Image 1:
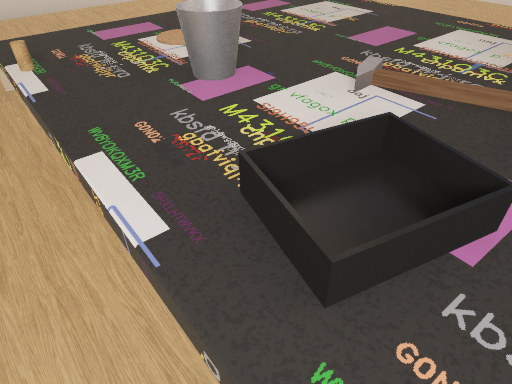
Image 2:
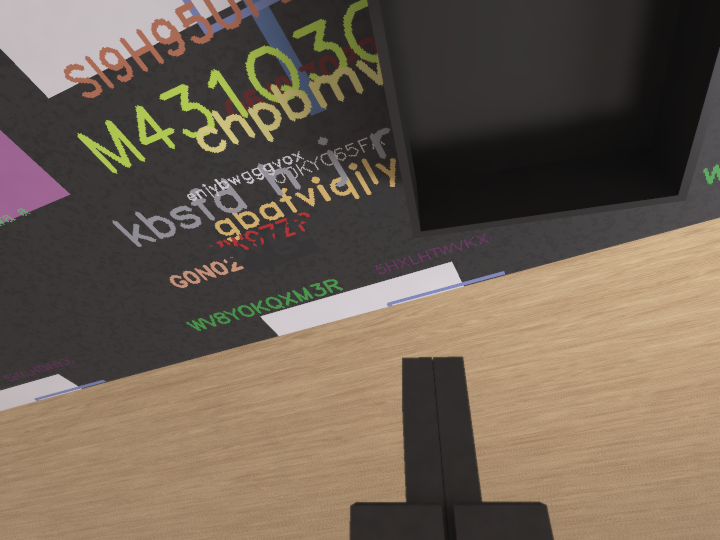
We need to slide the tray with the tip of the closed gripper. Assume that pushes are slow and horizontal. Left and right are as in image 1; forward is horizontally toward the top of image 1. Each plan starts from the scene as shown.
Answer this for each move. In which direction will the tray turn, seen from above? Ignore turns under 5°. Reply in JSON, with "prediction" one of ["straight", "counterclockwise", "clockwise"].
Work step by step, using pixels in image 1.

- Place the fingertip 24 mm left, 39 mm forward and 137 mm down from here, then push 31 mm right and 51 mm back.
Center of mass: [362, 196]
Path: [286, 130] to [328, 159]
The line of the push goes through the center of mass.
That leaves almost no lever to turn it.
Answer: {"prediction": "straight"}

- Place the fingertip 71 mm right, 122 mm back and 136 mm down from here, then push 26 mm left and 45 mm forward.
Center of mass: [362, 196]
Path: [469, 261] to [401, 211]
The line of the push goes through the center of mass.
That leaves almost no lever to turn it.
Answer: {"prediction": "straight"}

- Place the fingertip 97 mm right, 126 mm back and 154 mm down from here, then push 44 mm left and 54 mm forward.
Center of mass: [362, 196]
Path: [506, 286] to [404, 225]
Looking along the push, its line passes 4 mm right of the center of mass.
That leaves almost no lever to turn it.
Answer: {"prediction": "straight"}
